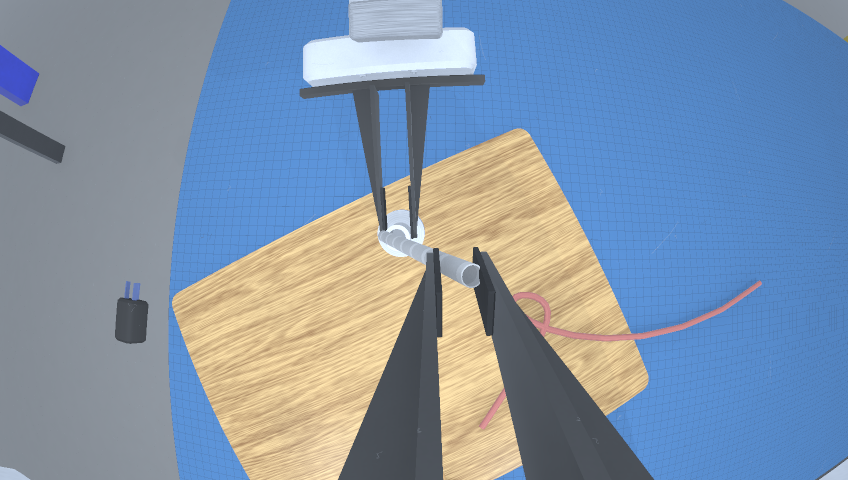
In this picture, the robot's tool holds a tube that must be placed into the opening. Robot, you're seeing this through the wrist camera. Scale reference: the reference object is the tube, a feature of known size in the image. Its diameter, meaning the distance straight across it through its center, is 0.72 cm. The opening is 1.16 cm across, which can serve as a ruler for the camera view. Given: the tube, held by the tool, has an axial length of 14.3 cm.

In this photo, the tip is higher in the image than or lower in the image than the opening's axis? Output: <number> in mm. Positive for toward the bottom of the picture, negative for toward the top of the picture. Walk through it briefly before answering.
Tip at (383, 236), opening at (396, 237)
Gap along the axis ≈ 2.9 mm
Pushed straight in, it lands at (384, 235)
Its miss has a component of 2.2 px toward the top of the picture
Scale that way ≈ 1.52 px/mm
Offset = 2.2 / 1.52 = 1.4 mm
=> -1.4
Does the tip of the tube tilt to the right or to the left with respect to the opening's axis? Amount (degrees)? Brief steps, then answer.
Tip at (383, 236)
50 mm back along its center line: (400, 243)
If it were straight, that would be at (372, 244)
The difference has a component of 28.1 px to the right
At about 1.91 px/mm, that's 28.1 / 1.91 = 14.7 mm
Its rear end leans asin(14.7 / 50) = 17° that way, so its tip points to the left
=> left, 17 degrees
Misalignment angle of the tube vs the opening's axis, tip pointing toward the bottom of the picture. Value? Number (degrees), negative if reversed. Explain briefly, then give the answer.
Tip at (383, 236)
50 mm back along its center line: (400, 243)
If it were straight, that would be at (372, 244)
The difference has a component of 0.1 px toward the top of the picture
At about 1.92 px/mm, that's 0.1 / 1.92 = 0.1 mm
Its rear end leans asin(0.1 / 50) = 0° that way
=> 0
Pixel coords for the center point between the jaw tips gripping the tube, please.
(455, 265)
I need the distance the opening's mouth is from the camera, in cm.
25.0 cm
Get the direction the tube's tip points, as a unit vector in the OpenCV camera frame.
[-0.29, -0.09, 0.95]
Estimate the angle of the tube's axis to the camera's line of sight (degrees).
11 degrees
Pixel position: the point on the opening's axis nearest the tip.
(396, 238)
